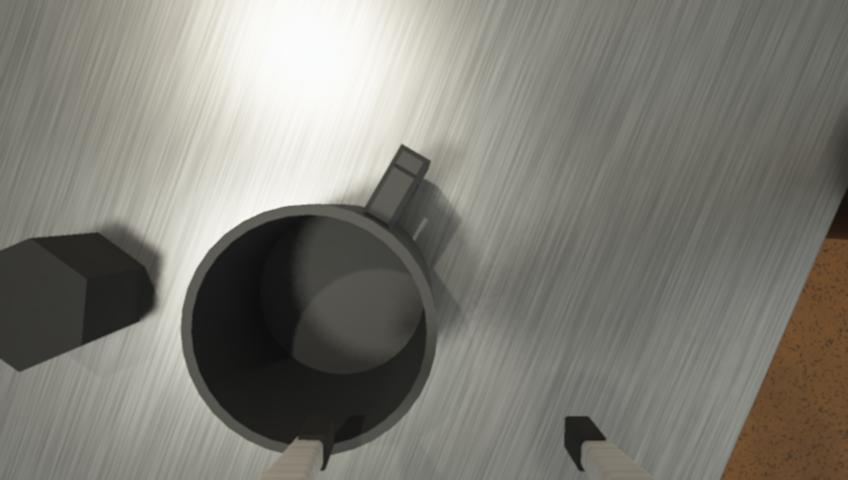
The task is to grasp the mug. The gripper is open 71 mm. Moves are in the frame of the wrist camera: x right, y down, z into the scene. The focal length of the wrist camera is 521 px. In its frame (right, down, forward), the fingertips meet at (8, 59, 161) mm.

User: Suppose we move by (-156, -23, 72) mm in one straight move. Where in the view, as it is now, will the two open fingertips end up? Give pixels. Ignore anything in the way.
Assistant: (13, 320) and (173, 320)

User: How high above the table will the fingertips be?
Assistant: 17 mm

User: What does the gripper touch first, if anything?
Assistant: The mug
